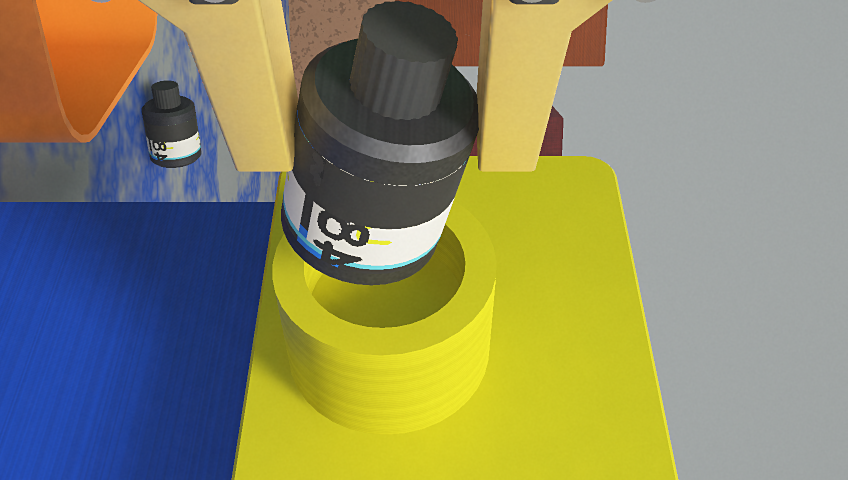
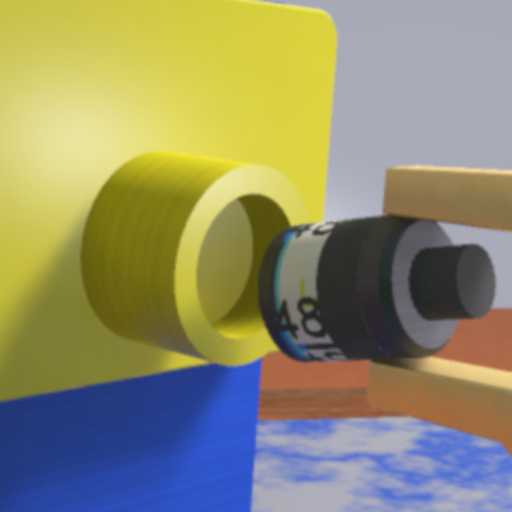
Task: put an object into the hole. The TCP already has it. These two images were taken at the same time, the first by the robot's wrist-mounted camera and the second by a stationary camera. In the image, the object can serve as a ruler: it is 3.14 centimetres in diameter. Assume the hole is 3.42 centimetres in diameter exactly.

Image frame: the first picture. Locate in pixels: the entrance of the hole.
[384, 262]
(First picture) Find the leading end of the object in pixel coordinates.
[359, 228]
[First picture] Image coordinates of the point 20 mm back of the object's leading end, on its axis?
[377, 157]
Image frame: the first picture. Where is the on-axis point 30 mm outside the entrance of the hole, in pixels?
[379, 158]
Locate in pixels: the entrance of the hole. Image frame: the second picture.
[247, 266]
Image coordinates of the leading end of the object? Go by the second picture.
[296, 294]
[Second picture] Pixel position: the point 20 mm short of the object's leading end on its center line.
[367, 289]
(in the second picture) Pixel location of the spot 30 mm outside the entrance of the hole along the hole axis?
[349, 287]
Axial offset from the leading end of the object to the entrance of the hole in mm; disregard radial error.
13.3 mm
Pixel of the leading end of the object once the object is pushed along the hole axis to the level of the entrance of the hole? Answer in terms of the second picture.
[253, 284]
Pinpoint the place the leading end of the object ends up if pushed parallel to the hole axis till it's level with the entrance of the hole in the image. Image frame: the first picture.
[362, 271]
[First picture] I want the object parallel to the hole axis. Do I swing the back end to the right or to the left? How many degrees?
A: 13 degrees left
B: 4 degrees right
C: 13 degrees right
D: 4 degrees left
A
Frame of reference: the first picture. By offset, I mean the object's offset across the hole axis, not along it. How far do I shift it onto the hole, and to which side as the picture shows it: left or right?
4.7 mm to the right
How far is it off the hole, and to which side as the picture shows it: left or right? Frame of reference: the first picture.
4.7 mm to the left
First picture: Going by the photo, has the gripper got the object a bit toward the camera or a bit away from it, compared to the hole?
A bit toward the camera, 1.9 mm.
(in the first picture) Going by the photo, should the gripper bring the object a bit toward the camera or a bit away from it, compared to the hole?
A bit away from the camera, 1.9 mm.
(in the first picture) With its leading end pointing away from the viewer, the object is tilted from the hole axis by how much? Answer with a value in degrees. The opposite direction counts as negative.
2
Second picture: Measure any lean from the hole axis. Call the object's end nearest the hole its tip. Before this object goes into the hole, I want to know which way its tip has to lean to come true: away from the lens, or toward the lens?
Toward the lens
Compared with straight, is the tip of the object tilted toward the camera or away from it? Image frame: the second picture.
The tip is tilted 2° away from the camera.
